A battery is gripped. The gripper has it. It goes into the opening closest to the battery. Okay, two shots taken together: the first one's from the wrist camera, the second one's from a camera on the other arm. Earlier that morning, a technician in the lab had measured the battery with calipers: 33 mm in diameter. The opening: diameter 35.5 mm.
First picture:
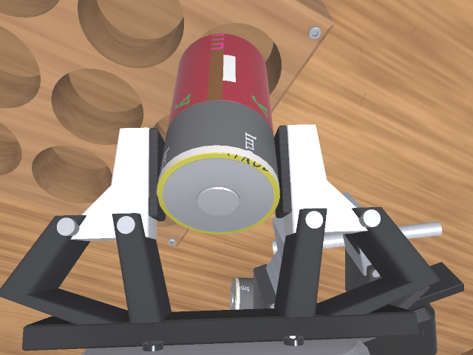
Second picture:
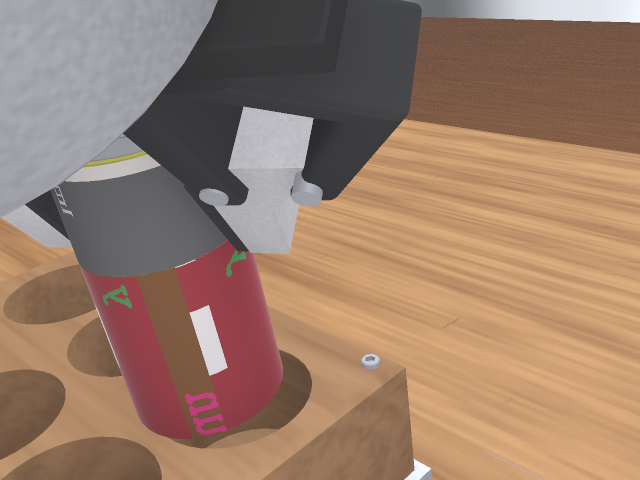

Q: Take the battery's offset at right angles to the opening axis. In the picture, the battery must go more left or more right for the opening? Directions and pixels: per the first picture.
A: More right
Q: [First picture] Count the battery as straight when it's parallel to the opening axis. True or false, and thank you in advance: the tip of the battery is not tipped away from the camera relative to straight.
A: True
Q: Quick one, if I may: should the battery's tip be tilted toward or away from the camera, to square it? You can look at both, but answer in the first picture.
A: Away
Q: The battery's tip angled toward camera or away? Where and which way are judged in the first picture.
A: toward
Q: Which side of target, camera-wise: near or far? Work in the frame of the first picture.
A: Far.
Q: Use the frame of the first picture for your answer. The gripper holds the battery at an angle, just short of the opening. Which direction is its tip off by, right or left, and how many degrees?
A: Right, 2 degrees
